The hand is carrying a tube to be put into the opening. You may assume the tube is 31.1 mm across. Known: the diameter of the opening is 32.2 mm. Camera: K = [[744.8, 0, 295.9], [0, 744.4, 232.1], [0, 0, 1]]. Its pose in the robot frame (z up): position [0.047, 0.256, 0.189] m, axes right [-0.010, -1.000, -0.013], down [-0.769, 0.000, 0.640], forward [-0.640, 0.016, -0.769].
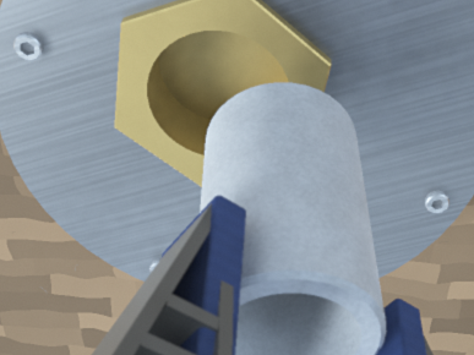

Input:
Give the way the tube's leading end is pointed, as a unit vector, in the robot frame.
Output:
[0.08, 0.05, -1.00]
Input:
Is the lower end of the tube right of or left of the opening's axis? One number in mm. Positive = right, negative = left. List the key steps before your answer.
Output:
Leading end at [281, 146], opening at [219, 98]
Gap along the axis ≈ 18.1 mm
Pushed straight in, it lands at [283, 102]
Its miss has a component of 64.6 px right
Scale that way ≈ 4.48 px/mm
Offset = 64.6 / 4.48 = 14.4 mm
Final answer: 14.4
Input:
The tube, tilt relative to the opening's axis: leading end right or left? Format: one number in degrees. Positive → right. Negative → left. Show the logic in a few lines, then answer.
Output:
Leading end at [281, 146]
30 mm back along its center line: [285, 251]
If it were straight, that would be at [276, 241]
The difference has a component of 10.4 px right
At about 5.67 px/mm, that's 10.4 / 5.67 = 1.8 mm
Its rear end leans asin(1.8 / 30) = 3° that way, so its leading end points left
Final answer: -3
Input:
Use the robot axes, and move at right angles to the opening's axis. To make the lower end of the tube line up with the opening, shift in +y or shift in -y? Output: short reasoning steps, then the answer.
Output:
Move right ≈ -14.4 mm, along [-0.15, -0.99, 0.00]
Move away from the camera ≈ 1.1 mm, along [-0.99, 0.15, 0.00]
y: -14.4 × -0.99 + 1.1 × 0.15 = 14.4 mm
Final answer: +y
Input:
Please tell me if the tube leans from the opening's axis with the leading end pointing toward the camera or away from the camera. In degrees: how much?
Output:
toward, 4°
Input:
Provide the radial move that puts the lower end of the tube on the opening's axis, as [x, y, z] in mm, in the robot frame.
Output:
[1.1, 14.4, 0.0]
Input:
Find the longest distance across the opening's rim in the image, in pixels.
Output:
145 px
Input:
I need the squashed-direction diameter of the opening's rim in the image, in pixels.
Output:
125 px
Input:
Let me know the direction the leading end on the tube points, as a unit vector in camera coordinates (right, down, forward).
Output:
[-0.04, -0.70, 0.71]
